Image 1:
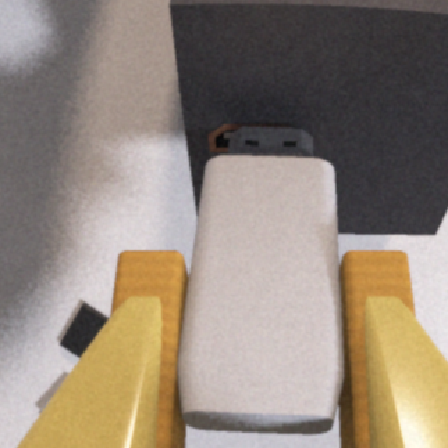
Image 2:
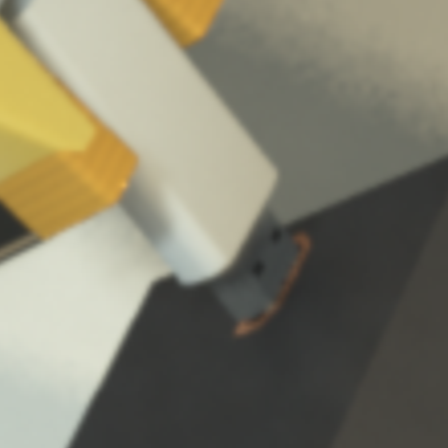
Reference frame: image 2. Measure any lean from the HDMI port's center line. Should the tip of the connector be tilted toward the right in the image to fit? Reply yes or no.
yes
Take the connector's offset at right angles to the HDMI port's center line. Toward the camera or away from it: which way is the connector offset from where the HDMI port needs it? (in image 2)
Toward
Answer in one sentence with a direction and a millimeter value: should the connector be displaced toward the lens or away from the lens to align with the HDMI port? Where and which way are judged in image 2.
It should be displaced 3.7 mm away from the lens.
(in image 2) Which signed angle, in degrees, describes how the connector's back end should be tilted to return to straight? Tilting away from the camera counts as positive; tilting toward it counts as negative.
+2°
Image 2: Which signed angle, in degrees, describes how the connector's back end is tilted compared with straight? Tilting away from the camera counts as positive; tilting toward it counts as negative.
-2°
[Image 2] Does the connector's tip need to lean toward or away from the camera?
It needs to lean toward the camera.
